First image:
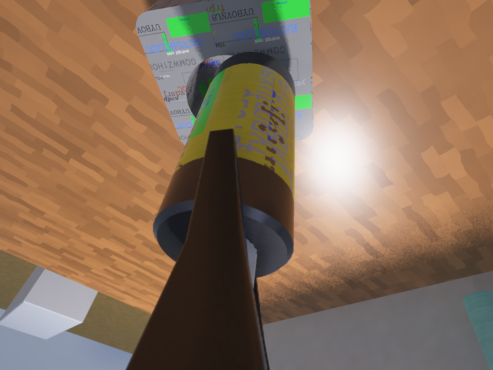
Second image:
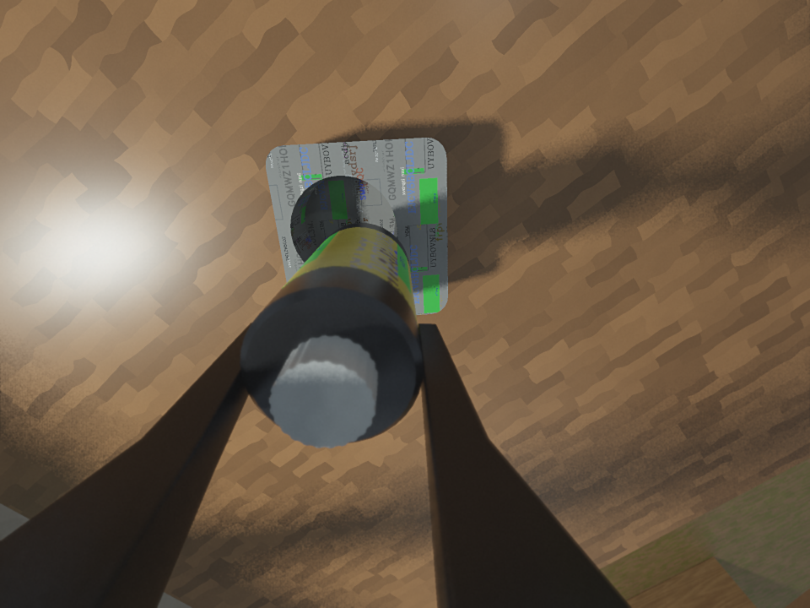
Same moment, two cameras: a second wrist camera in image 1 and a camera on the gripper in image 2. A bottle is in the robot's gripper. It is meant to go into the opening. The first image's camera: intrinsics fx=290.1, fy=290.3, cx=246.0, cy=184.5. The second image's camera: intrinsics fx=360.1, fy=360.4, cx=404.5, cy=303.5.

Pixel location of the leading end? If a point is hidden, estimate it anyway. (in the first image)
(253, 92)
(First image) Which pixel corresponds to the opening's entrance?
(229, 100)
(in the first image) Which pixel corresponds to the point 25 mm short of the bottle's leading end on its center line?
(247, 118)
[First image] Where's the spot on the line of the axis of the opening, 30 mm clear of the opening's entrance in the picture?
(220, 127)
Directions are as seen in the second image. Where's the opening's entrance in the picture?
(344, 231)
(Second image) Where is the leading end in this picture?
(363, 268)
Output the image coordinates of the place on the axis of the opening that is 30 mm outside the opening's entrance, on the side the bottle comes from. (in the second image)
(337, 243)
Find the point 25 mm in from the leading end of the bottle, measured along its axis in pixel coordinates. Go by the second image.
(359, 283)
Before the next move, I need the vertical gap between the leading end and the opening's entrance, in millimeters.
10.8
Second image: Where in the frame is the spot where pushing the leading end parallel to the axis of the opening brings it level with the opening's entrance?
(364, 262)
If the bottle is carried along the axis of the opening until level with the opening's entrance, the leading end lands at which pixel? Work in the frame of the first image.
(255, 83)
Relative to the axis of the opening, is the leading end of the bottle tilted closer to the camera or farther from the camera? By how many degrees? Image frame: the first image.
2° closer
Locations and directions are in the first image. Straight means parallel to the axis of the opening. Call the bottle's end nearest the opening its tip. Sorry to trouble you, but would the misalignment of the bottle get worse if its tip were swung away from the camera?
No
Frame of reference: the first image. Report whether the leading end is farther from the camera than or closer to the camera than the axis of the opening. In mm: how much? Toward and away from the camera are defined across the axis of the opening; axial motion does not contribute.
15.4 mm closer
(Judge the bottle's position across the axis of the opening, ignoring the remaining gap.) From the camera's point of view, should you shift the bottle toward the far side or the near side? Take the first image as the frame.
The far side
